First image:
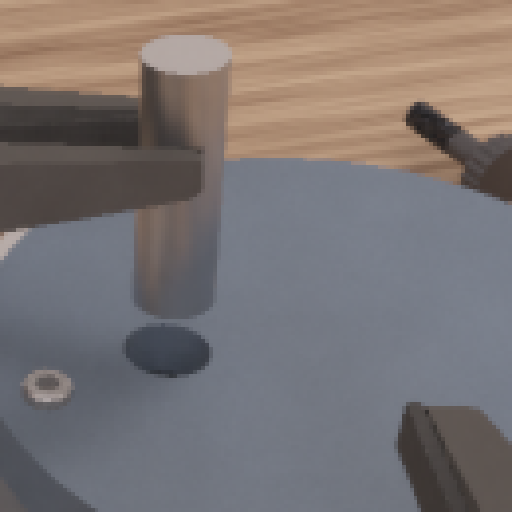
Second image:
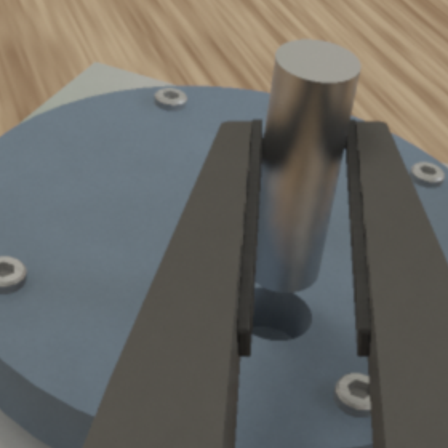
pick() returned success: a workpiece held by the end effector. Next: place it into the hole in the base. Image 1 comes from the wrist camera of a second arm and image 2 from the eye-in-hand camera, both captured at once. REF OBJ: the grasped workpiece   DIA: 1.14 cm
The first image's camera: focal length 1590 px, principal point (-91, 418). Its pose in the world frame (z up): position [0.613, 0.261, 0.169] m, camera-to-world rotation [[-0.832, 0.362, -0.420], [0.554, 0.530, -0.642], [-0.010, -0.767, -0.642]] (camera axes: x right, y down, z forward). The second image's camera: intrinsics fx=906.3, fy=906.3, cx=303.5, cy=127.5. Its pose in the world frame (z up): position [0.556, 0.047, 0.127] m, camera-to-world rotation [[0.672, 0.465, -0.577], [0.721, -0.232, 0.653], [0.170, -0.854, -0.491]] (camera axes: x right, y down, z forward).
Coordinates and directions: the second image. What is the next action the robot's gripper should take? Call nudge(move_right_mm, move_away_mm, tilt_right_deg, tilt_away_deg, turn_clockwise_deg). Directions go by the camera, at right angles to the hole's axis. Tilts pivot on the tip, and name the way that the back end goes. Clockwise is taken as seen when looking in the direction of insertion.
nudge(0.0, 0.0, 1, 3, 0)
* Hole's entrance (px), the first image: (167, 350)
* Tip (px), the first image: (173, 296)
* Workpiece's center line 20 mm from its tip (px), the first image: (180, 169)
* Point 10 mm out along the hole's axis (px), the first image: (174, 292)
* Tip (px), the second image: (282, 266)
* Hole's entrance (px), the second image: (273, 312)
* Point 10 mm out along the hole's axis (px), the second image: (283, 263)
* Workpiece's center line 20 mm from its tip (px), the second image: (300, 160)
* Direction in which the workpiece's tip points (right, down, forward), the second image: [-0.14, 0.83, 0.54]
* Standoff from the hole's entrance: 9.4 mm
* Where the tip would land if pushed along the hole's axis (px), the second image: (273, 312)
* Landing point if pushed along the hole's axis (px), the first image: (166, 349)
